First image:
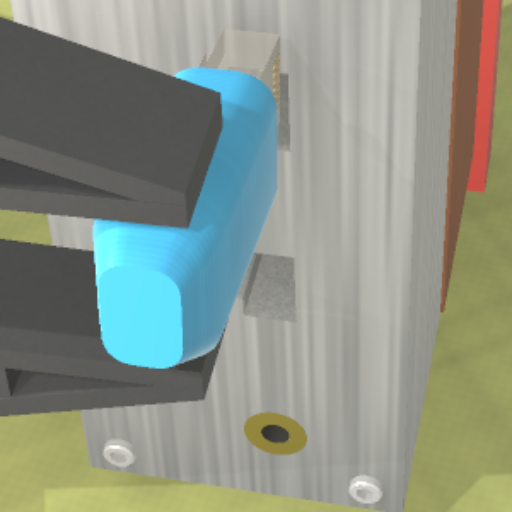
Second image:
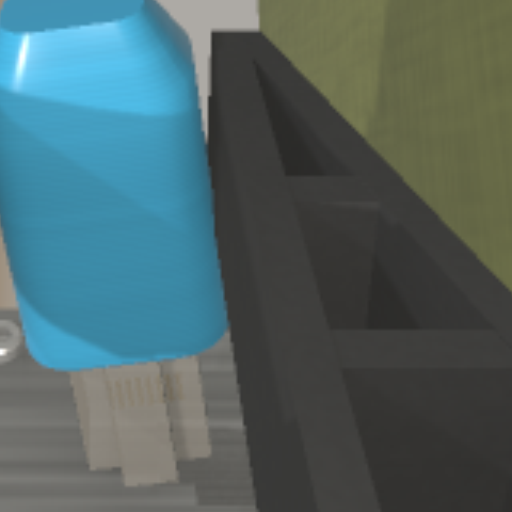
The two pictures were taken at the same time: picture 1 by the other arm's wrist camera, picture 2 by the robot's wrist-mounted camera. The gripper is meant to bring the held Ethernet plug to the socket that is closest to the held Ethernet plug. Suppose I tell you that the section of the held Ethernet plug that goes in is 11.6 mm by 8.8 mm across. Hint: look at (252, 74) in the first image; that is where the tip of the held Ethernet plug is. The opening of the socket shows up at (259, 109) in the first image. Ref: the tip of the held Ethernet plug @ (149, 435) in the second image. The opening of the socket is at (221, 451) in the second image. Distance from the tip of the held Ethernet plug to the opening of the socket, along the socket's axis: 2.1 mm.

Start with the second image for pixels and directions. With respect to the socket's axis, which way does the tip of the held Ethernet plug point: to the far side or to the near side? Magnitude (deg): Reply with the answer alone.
Far side, 1°

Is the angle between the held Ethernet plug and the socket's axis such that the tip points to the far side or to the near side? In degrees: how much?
Far side, 1°

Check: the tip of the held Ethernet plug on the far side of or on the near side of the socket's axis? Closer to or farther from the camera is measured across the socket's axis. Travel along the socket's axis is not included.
Near side

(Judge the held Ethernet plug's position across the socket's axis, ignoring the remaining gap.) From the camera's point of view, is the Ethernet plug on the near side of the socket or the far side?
The near side.

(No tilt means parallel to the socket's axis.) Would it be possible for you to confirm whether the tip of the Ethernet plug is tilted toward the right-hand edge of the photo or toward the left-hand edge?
It is tilted toward the right-hand edge.

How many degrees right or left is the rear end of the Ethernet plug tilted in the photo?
9° left.

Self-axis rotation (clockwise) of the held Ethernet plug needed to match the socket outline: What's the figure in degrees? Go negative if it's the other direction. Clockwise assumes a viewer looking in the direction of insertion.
0

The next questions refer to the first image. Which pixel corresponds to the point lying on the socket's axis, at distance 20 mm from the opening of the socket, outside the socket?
(222, 220)

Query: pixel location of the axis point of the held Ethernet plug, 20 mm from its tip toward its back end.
(211, 164)

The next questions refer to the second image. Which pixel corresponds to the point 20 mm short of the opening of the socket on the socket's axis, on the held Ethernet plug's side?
(229, 286)

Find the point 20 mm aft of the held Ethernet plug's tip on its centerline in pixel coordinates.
(119, 271)

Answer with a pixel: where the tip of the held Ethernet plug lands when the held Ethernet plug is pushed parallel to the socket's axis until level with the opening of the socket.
(148, 452)

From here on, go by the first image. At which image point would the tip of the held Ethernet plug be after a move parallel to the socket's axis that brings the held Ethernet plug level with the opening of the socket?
(256, 63)

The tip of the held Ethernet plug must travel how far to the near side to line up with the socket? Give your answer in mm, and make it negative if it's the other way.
-6.7

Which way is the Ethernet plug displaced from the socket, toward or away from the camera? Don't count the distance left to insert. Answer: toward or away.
toward
